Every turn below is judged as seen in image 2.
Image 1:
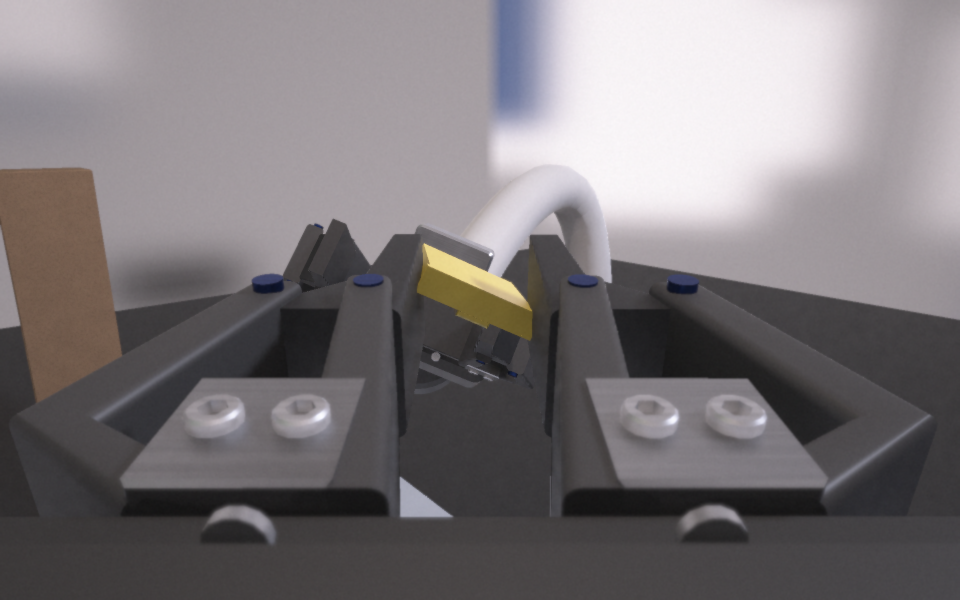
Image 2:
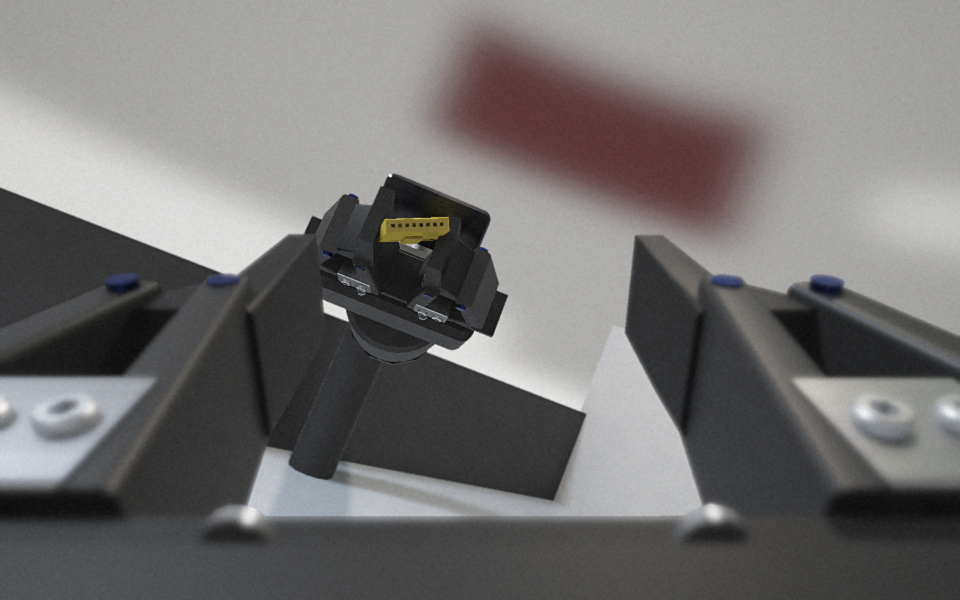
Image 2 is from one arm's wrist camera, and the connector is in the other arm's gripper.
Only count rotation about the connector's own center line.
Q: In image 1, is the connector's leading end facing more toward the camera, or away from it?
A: Away
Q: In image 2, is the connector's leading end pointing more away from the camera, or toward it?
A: Toward
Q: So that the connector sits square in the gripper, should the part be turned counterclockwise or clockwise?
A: Clockwise
